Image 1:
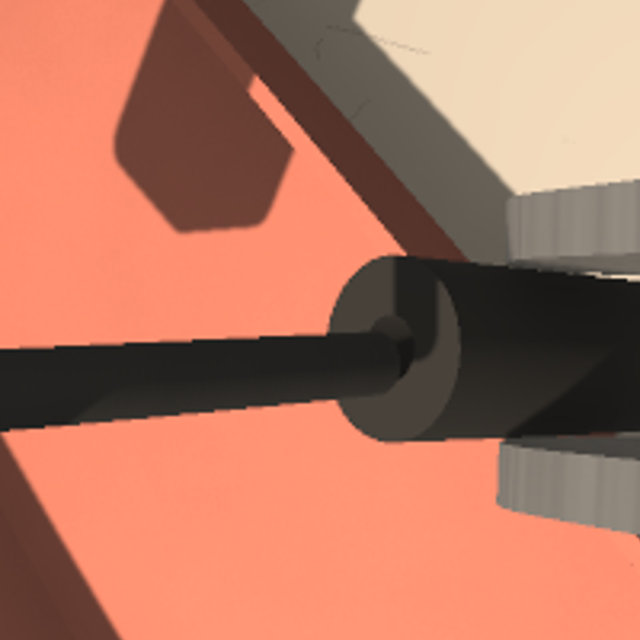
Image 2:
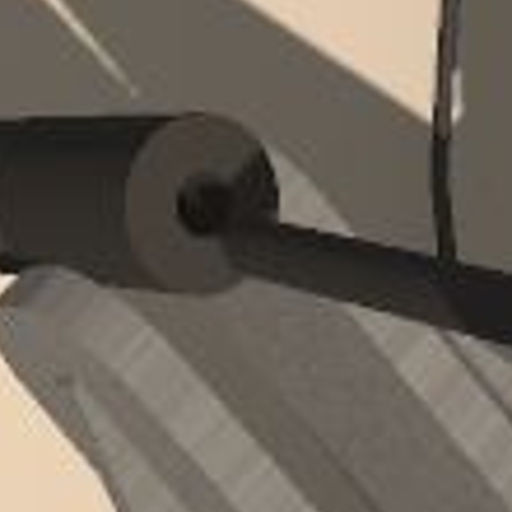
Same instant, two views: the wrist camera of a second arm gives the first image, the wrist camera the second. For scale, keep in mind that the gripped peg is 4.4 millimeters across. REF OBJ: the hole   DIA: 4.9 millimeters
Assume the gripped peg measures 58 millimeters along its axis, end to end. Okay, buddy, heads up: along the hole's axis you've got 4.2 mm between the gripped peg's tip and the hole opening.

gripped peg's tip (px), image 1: (375, 363)
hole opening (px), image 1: (389, 348)
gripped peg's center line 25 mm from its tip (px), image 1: (73, 385)
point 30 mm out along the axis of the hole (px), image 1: (19, 335)
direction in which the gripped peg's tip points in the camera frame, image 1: [0.69, -0.02, 0.72]
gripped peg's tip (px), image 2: (249, 245)
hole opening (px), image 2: (204, 204)
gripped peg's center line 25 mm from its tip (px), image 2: (477, 301)
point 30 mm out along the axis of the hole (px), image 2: (476, 218)
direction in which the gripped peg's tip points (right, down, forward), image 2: [-0.61, -0.19, 0.77]
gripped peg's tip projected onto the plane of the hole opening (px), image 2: (216, 243)
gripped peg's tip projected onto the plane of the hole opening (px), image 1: (418, 364)
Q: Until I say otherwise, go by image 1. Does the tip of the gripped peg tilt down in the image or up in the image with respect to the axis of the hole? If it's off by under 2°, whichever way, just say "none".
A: up
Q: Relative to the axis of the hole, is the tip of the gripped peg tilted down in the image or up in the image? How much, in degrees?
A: up, 4°
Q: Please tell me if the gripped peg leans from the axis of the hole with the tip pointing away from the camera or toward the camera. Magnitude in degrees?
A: away, 4°
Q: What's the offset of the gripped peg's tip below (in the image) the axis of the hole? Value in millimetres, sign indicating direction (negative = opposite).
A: +1
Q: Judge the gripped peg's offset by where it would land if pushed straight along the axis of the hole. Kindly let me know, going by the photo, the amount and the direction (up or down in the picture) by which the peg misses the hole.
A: Down, 1 mm
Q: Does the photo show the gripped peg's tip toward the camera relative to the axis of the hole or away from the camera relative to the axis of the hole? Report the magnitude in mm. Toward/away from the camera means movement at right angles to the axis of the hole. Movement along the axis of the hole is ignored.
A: toward, 3 mm
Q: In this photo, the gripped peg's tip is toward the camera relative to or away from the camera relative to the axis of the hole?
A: toward
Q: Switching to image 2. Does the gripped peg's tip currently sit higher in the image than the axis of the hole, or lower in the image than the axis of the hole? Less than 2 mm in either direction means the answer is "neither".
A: lower
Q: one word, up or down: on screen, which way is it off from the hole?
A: down
